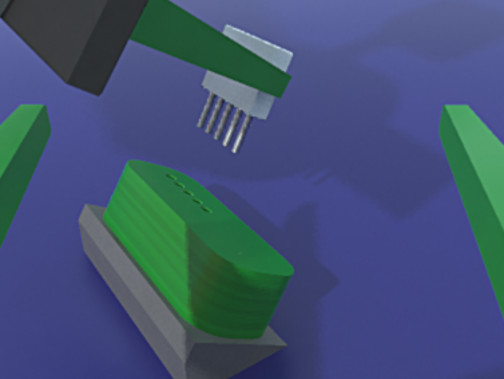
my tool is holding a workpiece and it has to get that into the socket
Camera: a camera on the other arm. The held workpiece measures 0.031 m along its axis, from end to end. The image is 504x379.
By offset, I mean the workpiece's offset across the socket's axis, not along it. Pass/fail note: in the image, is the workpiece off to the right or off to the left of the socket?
Off to the right
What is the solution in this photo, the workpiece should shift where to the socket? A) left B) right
A
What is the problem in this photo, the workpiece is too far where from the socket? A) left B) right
B
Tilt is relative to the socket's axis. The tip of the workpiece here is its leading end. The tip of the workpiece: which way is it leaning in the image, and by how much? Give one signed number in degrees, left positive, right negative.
-2°
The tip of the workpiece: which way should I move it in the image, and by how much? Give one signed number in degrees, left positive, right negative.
2°
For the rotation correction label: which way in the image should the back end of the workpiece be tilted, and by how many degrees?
Right, 2°
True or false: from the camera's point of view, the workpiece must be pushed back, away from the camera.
False
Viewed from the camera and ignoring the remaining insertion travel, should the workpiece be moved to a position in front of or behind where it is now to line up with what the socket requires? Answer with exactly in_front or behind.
in_front
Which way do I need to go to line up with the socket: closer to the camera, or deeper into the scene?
Closer to the camera.
